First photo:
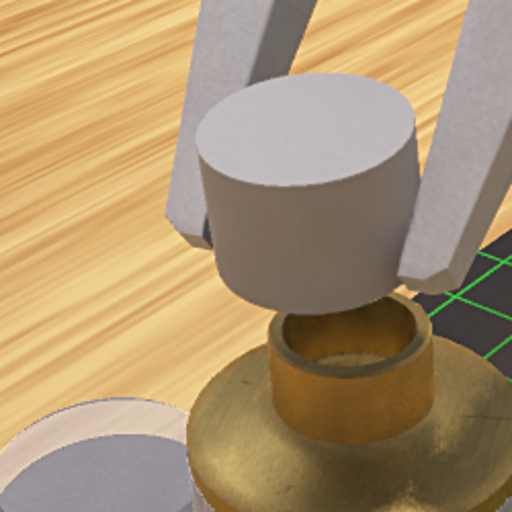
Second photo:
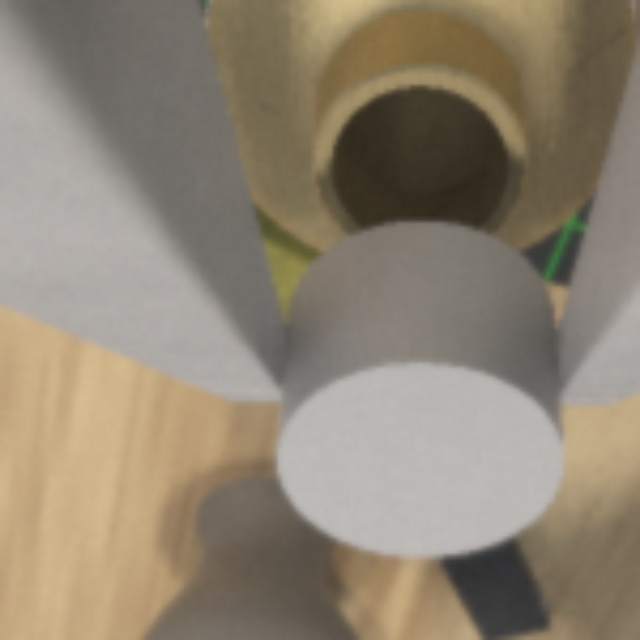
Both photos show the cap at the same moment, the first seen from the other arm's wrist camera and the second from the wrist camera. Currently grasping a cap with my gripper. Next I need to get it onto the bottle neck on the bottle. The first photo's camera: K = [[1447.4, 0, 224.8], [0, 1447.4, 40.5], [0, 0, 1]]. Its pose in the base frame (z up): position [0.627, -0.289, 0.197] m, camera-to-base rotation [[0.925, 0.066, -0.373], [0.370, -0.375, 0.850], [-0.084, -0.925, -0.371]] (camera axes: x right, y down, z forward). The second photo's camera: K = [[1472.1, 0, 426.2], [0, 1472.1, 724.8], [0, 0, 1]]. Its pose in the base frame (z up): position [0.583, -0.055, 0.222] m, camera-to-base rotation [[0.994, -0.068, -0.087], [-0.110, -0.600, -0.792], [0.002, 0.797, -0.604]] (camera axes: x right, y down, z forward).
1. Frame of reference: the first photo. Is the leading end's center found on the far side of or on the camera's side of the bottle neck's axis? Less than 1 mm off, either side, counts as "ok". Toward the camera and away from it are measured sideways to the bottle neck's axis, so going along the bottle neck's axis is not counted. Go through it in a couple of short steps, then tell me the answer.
The first photo: leading end at [320, 250], bottle neck at [348, 326]
The second photo: leading end at [421, 327], bottle neck at [420, 170]
Let g be the gap along the axis, d the offset away from the first photo's camera, and s the offset to the right in the first photo
s ≈ -3.0 mm
In the first photo it looks 9.3 mm out along the axis: 0.84 g + 0.55 d + 0.01 s = 9.3
In the second photo it looks 14.1 mm out along the axis: 0.53 g - 0.76 d - 0.38 s = 14.1
Solving: g = 15.3 mm, d = -6.4 mm
So: Camera's side
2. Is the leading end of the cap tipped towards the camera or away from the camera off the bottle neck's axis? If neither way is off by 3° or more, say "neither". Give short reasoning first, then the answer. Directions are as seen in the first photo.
If it were straight, the cap would be seen about 60° from end-on
It's seen about 55° from end-on
Its rear end leans 60 - 55 = 5° towards the camera, so its leading end points away from the camera
So: Away
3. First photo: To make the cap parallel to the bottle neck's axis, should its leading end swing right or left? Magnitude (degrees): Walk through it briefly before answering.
Leading end at [320, 250]
10 mm back along its center line: [311, 181]
If it were straight, that would be at [315, 177]
The difference has a component of 4.0 px left
At about 8.41 px/mm, that's 4.0 / 8.41 = 0.5 mm
Its rear end leans asin(0.5 / 10) = 3° that way, so its leading end points right
So: 3° left
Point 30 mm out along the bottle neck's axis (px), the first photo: [336, 117]
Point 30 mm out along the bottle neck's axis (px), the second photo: [419, 369]
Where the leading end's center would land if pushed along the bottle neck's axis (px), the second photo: [421, 232]
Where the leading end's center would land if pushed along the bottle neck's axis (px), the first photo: [327, 356]
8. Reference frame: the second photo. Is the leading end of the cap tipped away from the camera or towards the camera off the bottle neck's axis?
Towards
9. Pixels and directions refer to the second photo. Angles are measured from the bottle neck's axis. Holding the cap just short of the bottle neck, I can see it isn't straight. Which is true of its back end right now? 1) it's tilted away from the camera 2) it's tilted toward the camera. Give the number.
1
